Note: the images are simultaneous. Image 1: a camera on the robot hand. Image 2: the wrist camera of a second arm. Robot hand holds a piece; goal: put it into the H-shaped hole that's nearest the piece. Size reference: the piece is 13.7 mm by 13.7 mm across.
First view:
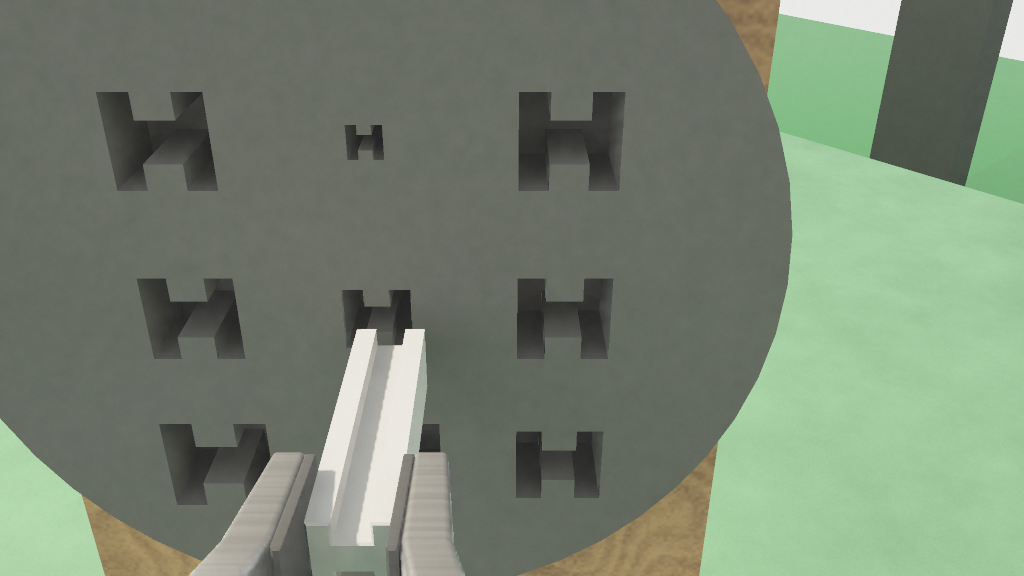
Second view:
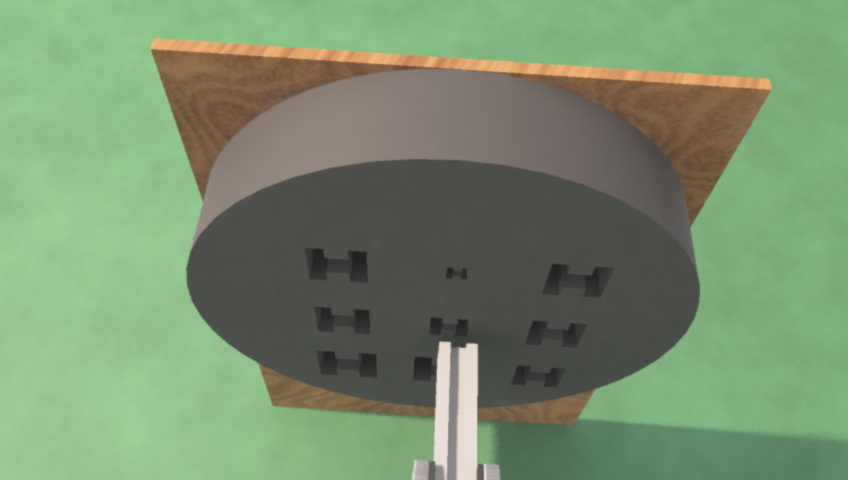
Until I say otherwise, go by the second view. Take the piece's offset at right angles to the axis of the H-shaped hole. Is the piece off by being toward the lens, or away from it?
Away from the lens, 5 mm.

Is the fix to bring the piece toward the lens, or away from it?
Toward the lens, 5 mm.

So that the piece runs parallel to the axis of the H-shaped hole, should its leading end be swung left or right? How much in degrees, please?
Right, 0.3 degrees

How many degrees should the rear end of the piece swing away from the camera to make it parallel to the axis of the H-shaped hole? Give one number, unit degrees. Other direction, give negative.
1.3

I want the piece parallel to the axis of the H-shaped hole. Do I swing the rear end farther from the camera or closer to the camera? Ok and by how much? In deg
Farther, 1.3 degrees
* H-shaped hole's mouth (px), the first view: [378, 319]
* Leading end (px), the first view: [392, 357]
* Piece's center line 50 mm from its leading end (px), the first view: [360, 523]
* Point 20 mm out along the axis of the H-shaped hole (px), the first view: [365, 373]
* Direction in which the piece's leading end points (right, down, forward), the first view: [0.00, -0.46, 0.89]
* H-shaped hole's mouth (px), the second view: [449, 327]
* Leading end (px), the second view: [457, 350]
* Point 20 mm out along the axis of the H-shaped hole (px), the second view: [447, 378]
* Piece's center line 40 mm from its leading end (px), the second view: [454, 457]
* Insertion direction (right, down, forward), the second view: [0.05, -0.84, 0.55]
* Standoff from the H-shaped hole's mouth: 7 mm
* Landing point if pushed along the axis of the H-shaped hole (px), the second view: [457, 334]
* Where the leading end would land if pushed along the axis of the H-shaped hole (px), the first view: [396, 339]

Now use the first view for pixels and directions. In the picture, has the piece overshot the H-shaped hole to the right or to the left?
It has overshot to the right.

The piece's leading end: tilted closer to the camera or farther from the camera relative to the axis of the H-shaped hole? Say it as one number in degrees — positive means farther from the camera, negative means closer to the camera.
1.3
